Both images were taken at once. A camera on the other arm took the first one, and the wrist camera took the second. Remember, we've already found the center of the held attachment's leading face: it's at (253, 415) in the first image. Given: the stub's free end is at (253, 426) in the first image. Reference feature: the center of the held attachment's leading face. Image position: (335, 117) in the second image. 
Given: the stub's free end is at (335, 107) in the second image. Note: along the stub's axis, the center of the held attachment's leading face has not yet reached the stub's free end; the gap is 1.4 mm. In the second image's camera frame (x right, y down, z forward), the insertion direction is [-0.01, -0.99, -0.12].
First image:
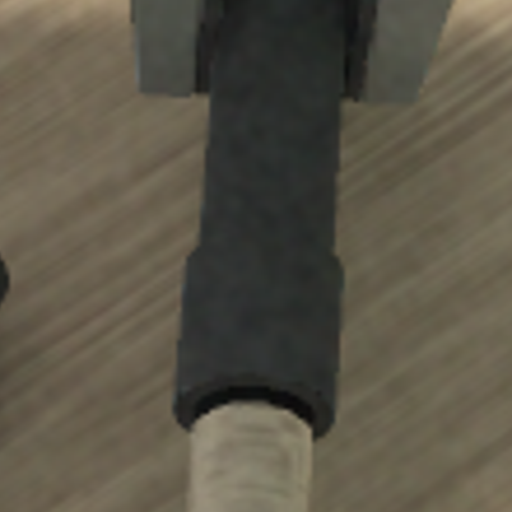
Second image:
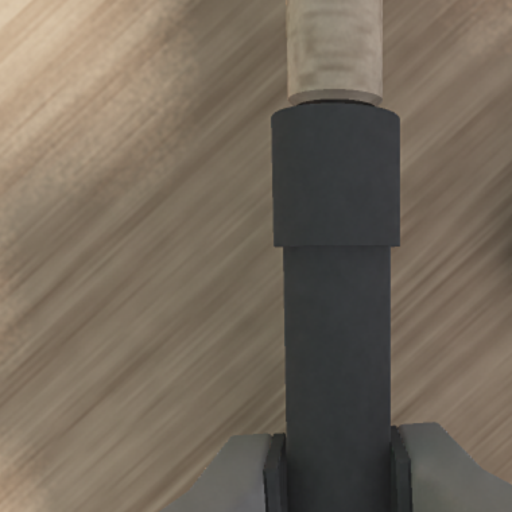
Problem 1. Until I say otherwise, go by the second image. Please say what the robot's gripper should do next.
It's lined up and straight, so slide it straight on.
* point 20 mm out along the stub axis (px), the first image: (262, 281)
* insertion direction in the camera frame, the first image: [-0.08, 0.94, -0.32]
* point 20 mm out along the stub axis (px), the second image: (337, 239)
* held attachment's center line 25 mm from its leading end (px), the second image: (337, 281)
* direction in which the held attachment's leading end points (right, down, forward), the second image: [0.00, -0.99, -0.11]
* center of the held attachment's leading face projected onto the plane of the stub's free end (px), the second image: (335, 107)
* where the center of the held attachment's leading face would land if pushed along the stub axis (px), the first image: (253, 426)
